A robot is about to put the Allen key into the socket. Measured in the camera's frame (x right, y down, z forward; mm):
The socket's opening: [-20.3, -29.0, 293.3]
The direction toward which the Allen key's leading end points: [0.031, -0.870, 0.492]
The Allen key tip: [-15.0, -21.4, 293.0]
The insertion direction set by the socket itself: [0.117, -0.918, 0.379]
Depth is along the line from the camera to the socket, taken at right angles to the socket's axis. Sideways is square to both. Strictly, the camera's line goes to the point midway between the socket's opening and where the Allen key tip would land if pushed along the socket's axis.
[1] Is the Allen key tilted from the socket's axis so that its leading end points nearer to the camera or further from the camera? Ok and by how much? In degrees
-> further, 7.7°

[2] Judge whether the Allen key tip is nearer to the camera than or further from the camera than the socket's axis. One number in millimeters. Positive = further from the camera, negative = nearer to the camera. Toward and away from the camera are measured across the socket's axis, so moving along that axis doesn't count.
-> 1.9

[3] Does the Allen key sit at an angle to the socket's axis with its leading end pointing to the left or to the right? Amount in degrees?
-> left, 4.0°

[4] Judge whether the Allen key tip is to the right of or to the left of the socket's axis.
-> right
